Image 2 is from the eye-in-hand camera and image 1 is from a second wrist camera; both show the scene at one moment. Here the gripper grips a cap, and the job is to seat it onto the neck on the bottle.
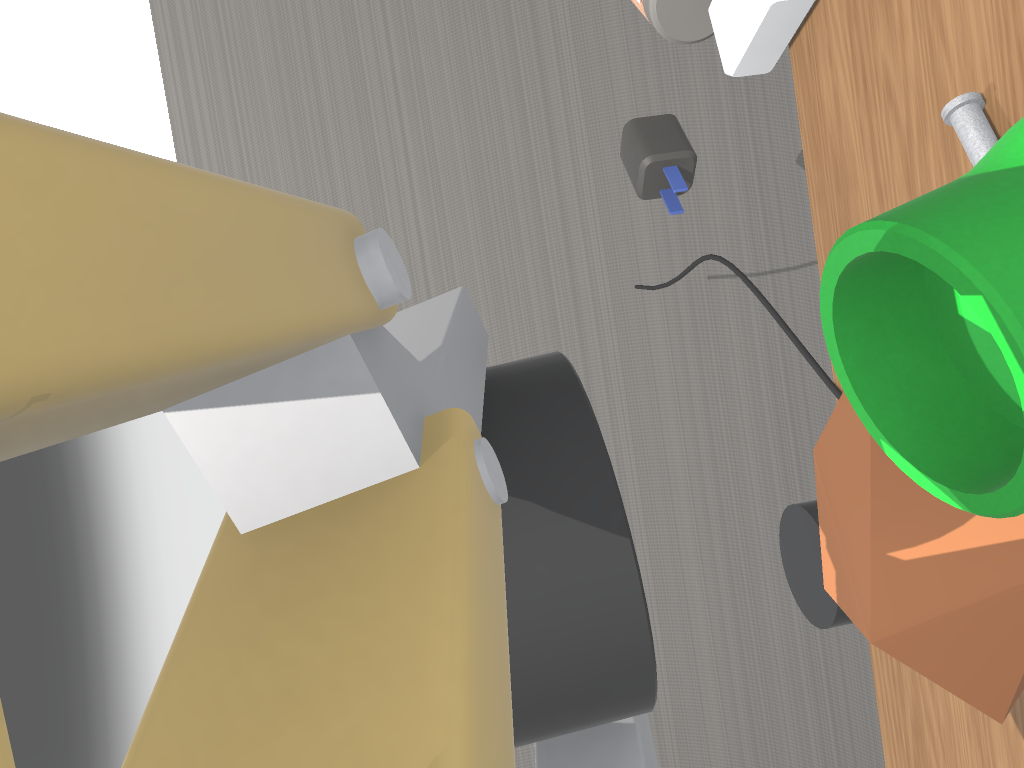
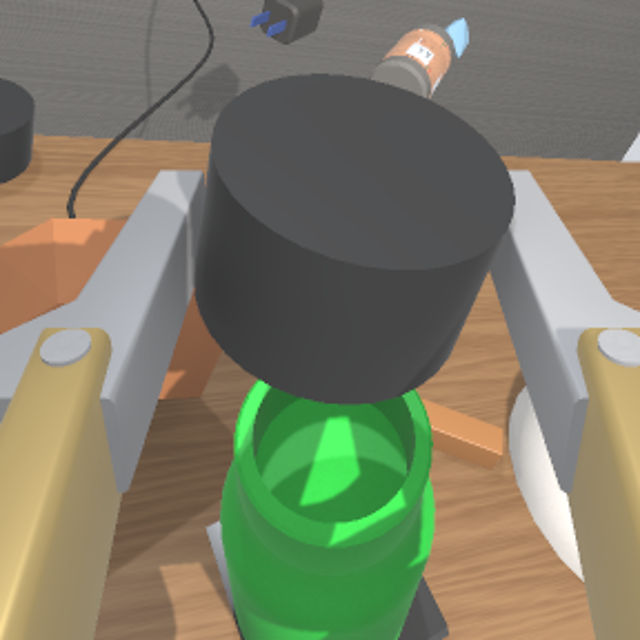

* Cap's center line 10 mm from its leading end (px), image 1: (514,546)
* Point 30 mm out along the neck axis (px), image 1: (687,485)
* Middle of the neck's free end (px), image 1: (916,374)
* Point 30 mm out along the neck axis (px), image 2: (341,344)
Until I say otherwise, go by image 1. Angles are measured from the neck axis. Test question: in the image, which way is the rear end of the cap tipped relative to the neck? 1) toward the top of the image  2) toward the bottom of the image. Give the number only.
1
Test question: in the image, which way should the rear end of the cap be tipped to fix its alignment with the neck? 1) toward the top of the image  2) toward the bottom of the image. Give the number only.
2
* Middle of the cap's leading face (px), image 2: (329,283)
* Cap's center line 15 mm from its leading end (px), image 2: (350,209)
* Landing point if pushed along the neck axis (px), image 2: (322,409)
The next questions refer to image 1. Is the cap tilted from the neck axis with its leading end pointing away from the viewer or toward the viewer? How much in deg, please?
1 deg toward
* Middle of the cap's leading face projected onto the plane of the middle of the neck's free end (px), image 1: (895,381)
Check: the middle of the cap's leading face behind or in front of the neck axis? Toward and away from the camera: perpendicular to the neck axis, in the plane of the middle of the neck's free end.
Behind
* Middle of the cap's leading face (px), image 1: (599,525)
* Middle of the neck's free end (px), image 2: (334,432)
